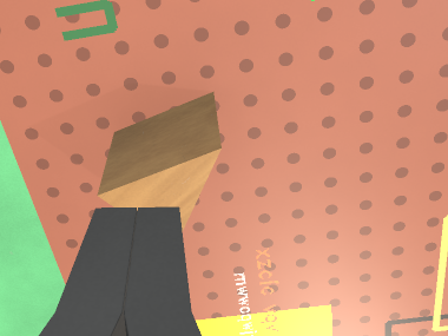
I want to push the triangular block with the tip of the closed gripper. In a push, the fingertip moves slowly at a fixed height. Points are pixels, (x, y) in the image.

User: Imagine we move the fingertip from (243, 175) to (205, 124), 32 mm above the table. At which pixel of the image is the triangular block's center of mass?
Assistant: (165, 164)

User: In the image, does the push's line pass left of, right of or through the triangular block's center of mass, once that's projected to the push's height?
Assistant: Right of it

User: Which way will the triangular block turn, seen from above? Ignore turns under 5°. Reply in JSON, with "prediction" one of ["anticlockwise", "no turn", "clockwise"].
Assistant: {"prediction": "anticlockwise"}
